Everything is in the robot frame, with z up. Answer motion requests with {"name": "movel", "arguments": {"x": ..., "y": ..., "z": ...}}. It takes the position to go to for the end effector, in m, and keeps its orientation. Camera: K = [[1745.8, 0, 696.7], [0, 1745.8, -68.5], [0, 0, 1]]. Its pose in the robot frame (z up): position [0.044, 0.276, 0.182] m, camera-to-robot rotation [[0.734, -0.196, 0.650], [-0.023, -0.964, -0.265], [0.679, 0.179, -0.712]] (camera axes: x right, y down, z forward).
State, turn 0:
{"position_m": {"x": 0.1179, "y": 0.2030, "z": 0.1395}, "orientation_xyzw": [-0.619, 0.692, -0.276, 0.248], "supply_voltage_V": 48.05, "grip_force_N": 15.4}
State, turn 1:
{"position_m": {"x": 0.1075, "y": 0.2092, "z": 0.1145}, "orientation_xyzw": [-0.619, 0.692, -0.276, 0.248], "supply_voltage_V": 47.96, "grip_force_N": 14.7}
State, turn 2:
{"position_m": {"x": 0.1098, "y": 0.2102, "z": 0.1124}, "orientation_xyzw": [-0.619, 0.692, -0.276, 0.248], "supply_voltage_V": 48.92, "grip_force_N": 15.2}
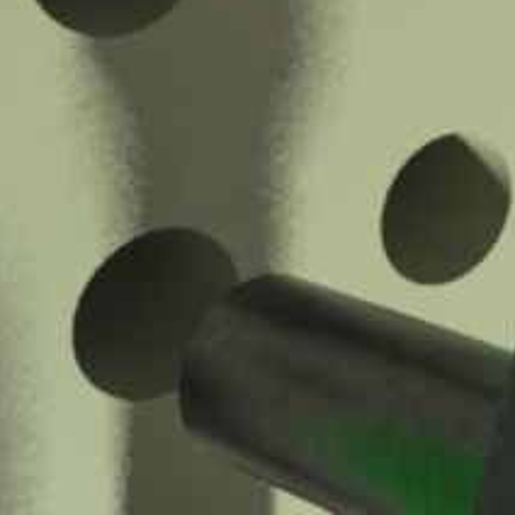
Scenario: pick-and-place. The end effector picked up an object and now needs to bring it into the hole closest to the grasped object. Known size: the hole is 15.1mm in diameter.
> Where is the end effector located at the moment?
{"x": 0.1098, "y": 0.2102, "z": 0.1124}
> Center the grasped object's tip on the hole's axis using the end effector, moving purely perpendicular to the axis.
{"name": "movel", "arguments": {"x": 0.1097, "y": 0.2088, "z": 0.1124}}
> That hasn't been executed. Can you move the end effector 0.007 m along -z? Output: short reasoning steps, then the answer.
Now at {"x": 0.1098, "y": 0.2102, "z": 0.1124}
Move by {"x": 0.0000, "y": 0.0000, "z": -0.0070}
x: 0.1098 + 0.0000 = 0.1098
y: 0.2102 + 0.0000 = 0.2102
z: 0.1124 - 0.0070 = 0.1054
Answer: {"name": "movel", "arguments": {"x": 0.1098, "y": 0.2102, "z": 0.1054}}
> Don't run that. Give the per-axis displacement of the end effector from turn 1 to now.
{"x": 0.0023, "y": 0.0010, "z": -0.0021}
